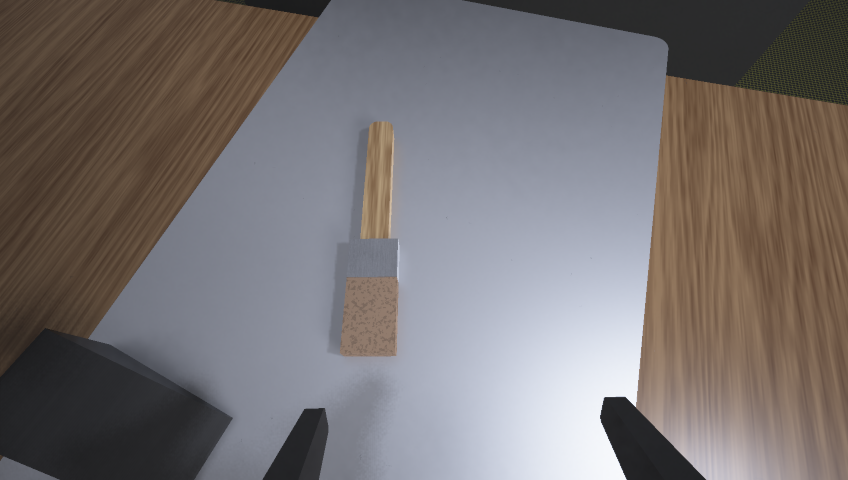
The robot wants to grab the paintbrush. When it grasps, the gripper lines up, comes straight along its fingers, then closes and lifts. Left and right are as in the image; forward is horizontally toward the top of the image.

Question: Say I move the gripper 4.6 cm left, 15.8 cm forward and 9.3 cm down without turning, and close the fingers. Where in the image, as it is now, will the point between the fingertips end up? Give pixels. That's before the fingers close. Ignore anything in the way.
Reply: (379, 173)

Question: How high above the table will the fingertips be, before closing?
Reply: 1.0 cm

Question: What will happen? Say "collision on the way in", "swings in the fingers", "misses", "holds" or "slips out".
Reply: holds
